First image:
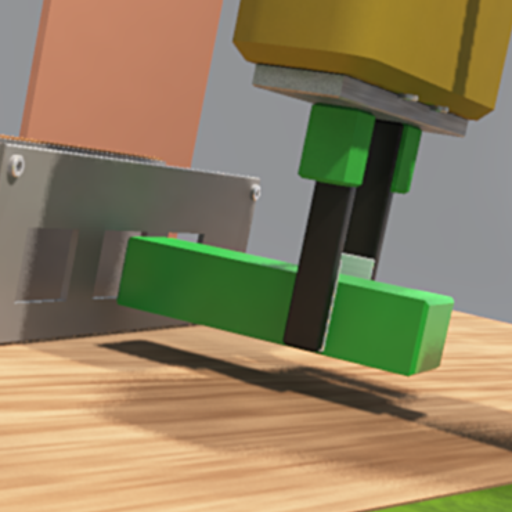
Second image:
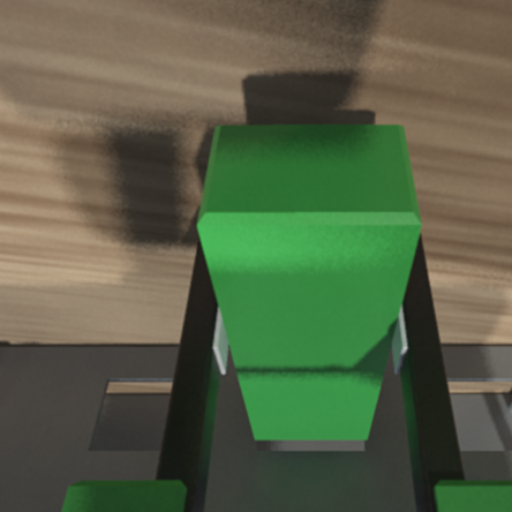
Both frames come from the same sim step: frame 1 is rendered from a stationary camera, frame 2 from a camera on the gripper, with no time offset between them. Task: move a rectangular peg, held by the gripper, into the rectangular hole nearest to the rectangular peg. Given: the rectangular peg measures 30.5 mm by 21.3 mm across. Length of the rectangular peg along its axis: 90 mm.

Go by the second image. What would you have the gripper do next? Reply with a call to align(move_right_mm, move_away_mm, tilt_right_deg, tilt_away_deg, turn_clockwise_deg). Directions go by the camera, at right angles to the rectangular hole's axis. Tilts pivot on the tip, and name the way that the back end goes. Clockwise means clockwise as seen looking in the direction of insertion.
align(0.0, 0.0, 0, 0, 0)
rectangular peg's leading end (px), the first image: [141, 269]
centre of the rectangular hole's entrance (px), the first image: [120, 264]
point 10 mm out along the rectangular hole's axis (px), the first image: [149, 271]
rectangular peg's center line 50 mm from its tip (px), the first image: [294, 304]
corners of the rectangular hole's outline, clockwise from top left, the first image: [105, 230], [147, 231], [135, 296], [92, 299]
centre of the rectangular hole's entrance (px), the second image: [311, 413]
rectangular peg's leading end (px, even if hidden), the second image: [311, 403]
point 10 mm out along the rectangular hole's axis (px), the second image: [311, 400]
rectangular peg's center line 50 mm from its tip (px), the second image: [310, 311]
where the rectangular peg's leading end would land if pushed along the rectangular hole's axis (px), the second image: [311, 413]
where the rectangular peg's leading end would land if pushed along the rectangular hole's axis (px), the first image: [120, 264]
